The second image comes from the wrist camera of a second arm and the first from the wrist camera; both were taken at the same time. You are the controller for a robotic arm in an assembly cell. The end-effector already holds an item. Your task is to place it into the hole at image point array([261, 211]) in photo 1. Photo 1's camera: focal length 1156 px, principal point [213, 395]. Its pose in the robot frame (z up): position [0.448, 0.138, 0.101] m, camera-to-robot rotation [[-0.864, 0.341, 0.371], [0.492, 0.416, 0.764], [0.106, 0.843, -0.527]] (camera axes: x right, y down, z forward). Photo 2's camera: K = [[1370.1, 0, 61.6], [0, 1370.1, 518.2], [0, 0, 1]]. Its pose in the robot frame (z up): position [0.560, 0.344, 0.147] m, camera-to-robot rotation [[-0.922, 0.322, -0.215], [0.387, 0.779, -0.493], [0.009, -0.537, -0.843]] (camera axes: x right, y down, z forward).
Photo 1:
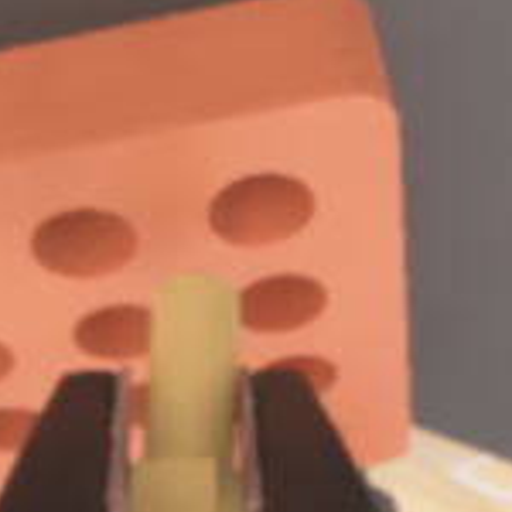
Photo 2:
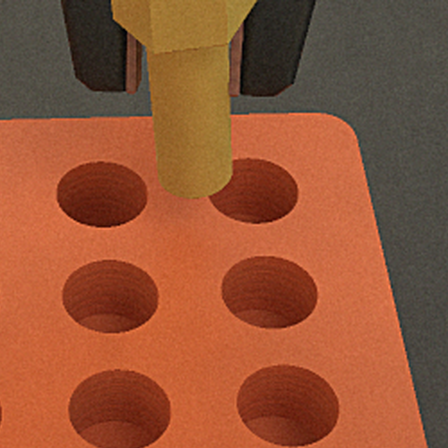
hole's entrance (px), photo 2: [252, 190]
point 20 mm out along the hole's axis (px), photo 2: [273, 67]

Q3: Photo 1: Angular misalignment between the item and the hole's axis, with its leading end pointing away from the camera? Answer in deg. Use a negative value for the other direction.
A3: 1
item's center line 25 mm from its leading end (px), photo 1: [187, 489]
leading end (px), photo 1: [196, 289]
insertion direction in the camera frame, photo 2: [-0.01, 0.54, 0.84]
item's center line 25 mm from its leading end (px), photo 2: [185, 12]
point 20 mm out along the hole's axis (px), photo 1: [286, 361]

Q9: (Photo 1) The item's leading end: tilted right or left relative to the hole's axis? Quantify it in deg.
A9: right, 8°
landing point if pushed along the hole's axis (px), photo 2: [191, 213]
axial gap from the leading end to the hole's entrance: 6.0 mm
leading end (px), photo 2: [195, 179]

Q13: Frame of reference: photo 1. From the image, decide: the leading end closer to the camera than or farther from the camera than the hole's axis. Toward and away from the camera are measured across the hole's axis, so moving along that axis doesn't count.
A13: farther

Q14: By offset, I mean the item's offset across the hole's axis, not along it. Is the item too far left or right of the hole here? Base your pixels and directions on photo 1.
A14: left

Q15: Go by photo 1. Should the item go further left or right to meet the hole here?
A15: right
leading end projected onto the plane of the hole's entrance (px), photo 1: [191, 248]
